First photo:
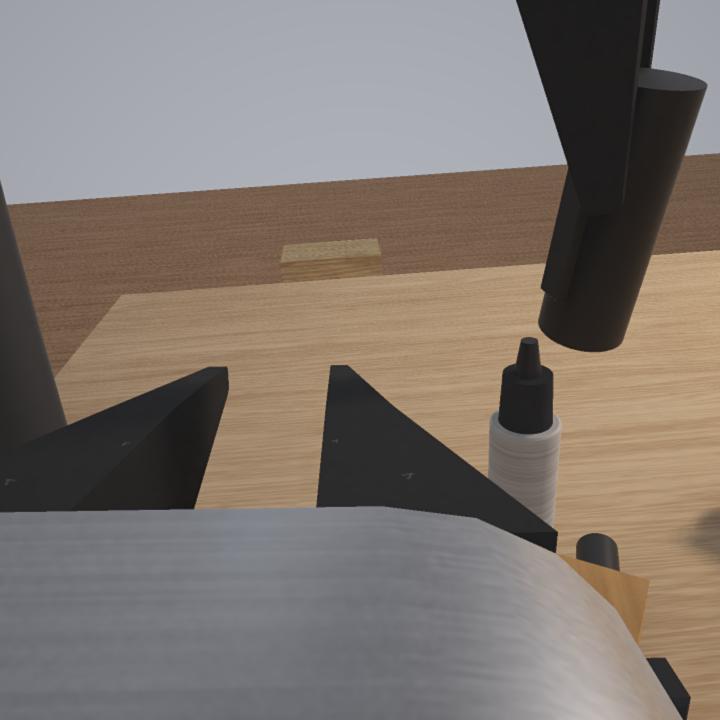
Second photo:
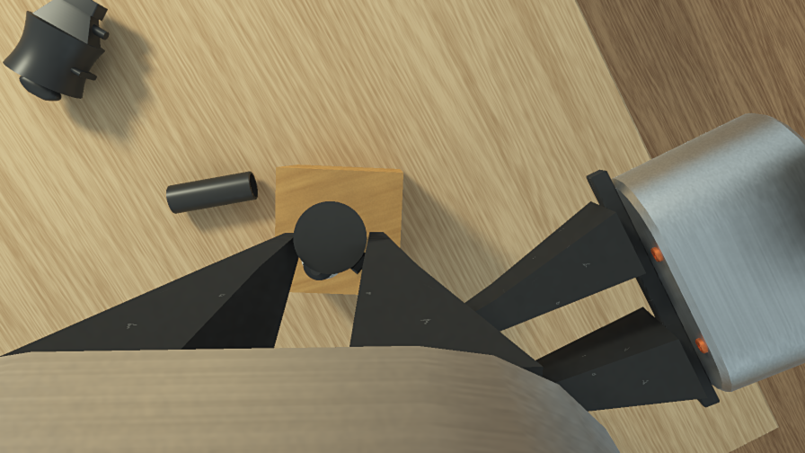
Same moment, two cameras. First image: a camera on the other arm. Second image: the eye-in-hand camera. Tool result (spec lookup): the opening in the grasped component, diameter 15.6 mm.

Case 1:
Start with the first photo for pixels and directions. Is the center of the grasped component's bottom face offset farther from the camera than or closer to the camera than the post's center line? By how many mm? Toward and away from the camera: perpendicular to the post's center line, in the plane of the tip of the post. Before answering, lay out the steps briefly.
The first photo: leading end at (579, 329), post at (529, 340)
The second photo: leading end at (331, 239), post at (316, 269)
Let g be the gap along the axis, d the offset away from the first photo's camera, and s the offset to the right in the first photo
s ≈ 11.3 mm
In the first photo it looks 3.0 mm out along the axis: 0.91 g + 0.41 d - 0.01 s = 3.0
In the second photo it looks -0.9 mm across the axis (right is positive): -0.76 d - 0.65 s = -0.9
Solving: g = 7.2 mm, d = -8.5 mm
Answer: 8.5 mm closer
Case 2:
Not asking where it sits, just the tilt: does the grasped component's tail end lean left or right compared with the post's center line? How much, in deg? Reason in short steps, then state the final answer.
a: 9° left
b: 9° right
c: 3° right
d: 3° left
Leading end at (579, 329)
50 mm back along its center line: (644, 101)
If it were straight, that would be at (600, 94)
The difference has a component of 42.5 px right
At about 5.62 px/mm, that's 42.5 / 5.62 = 7.6 mm
Its tail end leans asin(7.6 / 50) = 9° that way, so its leading end points left
Answer: b
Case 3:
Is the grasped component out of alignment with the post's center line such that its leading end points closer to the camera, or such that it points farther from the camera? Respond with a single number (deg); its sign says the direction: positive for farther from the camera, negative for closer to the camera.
7
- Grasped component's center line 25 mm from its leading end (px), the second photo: (330, 239)
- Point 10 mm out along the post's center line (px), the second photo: (312, 275)
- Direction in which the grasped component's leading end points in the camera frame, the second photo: [-0.12, 0.04, 0.99]
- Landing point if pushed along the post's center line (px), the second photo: (333, 236)
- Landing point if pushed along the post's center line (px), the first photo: (577, 358)
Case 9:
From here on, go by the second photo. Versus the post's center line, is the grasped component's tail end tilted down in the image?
No
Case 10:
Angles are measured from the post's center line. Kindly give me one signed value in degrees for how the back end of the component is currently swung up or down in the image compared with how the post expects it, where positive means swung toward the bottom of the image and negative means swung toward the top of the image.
-10°
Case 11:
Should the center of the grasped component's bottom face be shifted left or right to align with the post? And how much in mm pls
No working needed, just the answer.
6.6 mm left
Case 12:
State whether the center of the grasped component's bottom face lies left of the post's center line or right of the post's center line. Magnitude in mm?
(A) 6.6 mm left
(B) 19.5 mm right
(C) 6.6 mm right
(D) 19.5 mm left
C
